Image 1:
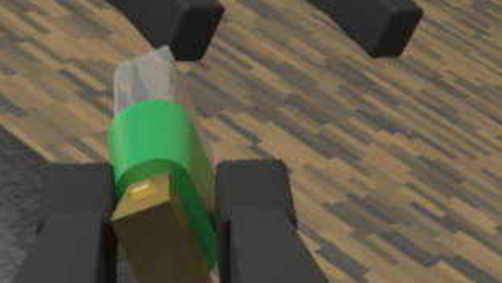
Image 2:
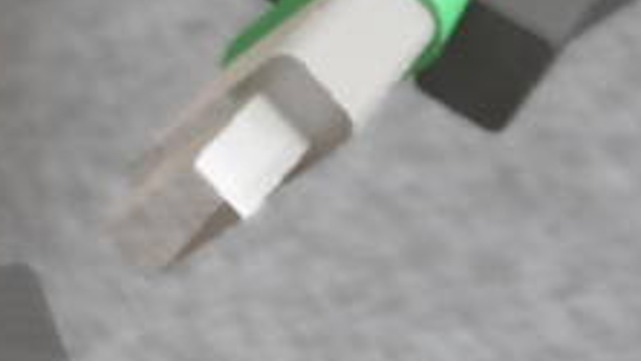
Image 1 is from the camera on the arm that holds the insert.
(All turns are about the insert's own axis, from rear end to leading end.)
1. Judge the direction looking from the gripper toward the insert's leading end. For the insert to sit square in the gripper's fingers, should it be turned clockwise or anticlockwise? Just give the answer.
clockwise

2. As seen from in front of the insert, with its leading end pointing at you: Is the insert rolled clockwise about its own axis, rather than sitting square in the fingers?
yes

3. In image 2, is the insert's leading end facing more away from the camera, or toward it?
toward

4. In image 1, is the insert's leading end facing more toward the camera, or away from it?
away

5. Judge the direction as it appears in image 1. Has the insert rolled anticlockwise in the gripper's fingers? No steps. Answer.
yes
